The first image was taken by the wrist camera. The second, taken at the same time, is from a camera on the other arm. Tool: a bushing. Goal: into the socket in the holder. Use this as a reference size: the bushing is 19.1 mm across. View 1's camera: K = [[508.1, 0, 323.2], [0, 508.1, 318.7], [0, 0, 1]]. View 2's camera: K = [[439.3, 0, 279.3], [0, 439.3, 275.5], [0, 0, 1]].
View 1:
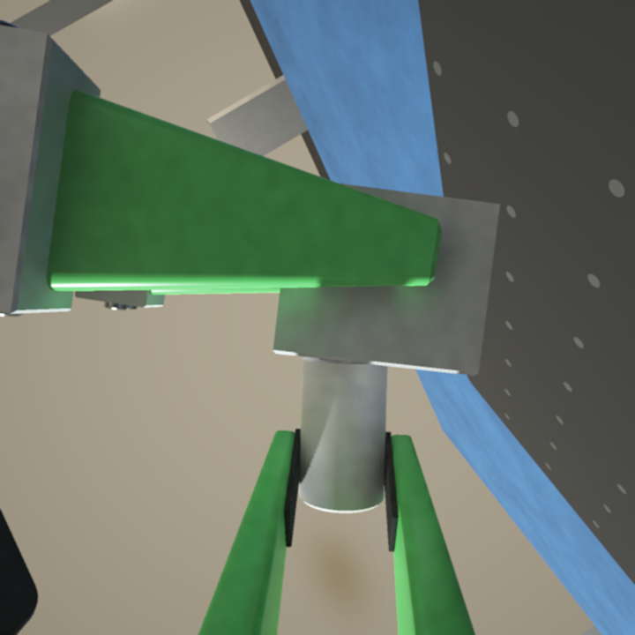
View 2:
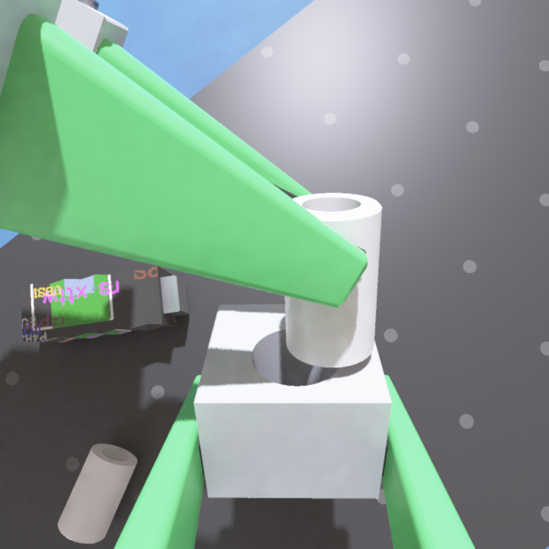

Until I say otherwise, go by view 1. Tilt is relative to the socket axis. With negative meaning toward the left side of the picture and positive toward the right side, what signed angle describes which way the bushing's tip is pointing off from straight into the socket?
-5.3°

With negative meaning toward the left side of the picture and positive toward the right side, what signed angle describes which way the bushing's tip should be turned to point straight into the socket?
+5.3°

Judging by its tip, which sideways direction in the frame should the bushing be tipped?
Right

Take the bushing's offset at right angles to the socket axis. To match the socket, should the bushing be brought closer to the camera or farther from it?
Closer

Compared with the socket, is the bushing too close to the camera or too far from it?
Too far
